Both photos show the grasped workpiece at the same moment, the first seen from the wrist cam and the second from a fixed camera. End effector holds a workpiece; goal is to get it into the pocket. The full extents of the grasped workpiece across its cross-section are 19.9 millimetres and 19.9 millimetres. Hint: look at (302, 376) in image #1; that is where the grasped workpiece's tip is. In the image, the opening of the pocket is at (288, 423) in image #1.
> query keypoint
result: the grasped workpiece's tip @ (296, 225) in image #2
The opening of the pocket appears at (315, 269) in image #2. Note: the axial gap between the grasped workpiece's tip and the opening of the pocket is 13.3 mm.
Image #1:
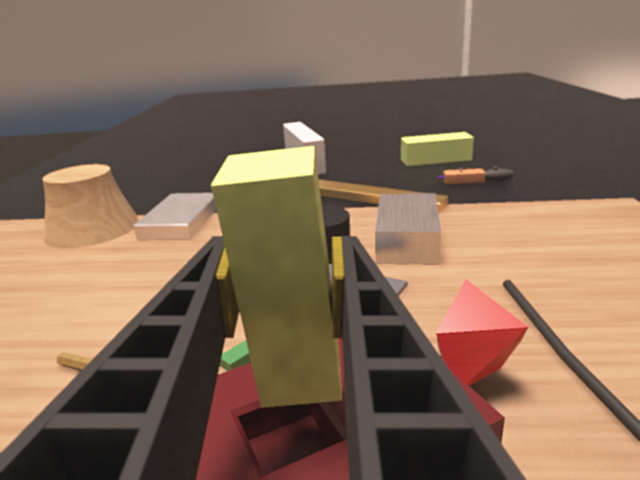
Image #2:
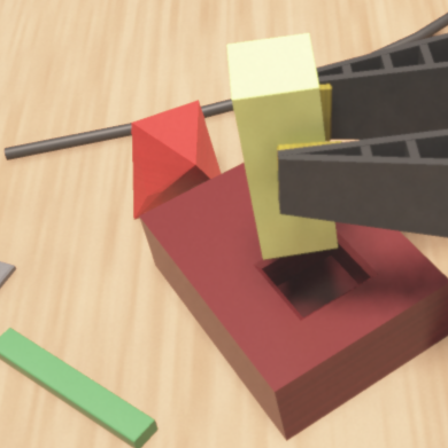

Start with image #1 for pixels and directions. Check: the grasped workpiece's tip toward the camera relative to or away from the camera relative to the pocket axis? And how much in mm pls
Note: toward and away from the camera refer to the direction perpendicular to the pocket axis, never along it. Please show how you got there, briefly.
Image #1: lower end at (302, 376), pocket at (288, 423)
Image #2: lower end at (296, 225), pocket at (315, 269)
Let g be the gap along the axis, d the offset away from image #1's camera, and s the offset to the right in image #1
s ≈ 5.2 mm
In image #1 it looks 10.9 mm out along the axis: 0.71 g + 0.7 d - 0.02 s = 10.9
In image #2 it looks -2.8 mm across the axis (right is positive): -0.99 d - 0.1 s = -2.8
Solving: g = 13.2 mm, d = 2.3 mm
=> away, 2.3 mm
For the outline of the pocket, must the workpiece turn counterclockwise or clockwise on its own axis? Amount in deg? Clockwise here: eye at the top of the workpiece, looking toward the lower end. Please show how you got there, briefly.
Across its lower end, its midline runs from (265, 379) to (340, 372)
Matched to the pocket, that would run from (267, 391) to (336, 362)
So it's rolled about 26° clockwise
=> counterclockwise, 26°
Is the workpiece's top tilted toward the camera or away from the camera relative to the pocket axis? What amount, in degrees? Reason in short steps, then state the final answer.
If it were straight, the workpiece would be seen about 50° from end-on
It's seen about 49° from end-on
Its top leans 50 - 49 = 1° toward the camera, so its lower end points away from the camera
=> toward, 1°
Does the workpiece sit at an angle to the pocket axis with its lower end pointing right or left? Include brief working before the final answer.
Lower end at (302, 376)
50 mm back along its center line: (272, 199)
If it were straight, that would be at (285, 196)
The difference has a component of 12.8 px left
At about 4.58 px/mm, that's 12.8 / 4.58 = 2.8 mm
Its top leans asin(2.8 / 50) = 3° that way, so its lower end points right
=> right
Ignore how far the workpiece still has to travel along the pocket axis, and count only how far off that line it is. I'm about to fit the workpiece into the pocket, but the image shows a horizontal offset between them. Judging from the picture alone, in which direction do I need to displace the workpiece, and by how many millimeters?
Left, 5.2 mm.
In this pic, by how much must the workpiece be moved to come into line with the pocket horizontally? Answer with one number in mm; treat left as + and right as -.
+5.2 mm
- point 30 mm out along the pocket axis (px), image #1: (277, 331)
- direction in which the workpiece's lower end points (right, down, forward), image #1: [0.12, 0.89, 0.43]
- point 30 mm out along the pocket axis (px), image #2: (301, 193)
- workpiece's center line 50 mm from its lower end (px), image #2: (275, 90)
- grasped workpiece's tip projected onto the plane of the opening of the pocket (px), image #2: (302, 258)
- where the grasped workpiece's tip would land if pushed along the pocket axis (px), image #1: (306, 414)
